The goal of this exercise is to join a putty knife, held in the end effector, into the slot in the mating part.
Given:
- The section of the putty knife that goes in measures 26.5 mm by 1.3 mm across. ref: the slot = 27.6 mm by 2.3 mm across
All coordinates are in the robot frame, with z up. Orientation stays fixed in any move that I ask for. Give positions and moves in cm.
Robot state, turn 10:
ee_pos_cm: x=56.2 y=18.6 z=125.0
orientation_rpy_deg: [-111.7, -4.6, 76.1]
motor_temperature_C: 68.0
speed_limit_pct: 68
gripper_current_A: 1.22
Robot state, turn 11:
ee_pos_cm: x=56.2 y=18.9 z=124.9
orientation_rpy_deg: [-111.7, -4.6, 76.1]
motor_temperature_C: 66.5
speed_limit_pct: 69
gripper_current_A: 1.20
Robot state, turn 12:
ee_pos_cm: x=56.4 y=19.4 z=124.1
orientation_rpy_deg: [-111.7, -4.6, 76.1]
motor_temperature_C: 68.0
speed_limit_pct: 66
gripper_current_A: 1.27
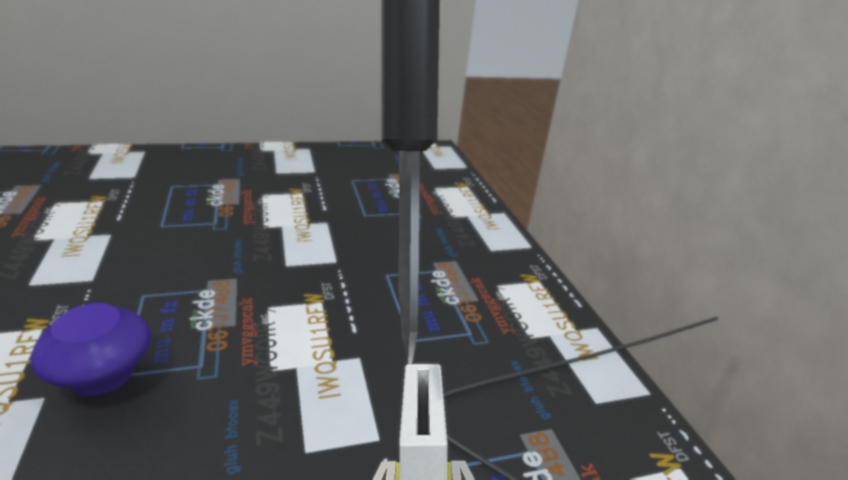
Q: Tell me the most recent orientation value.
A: [-111.7, -4.6, 76.1]

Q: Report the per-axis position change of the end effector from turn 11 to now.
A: x=0.2 y=0.5 z=-0.8
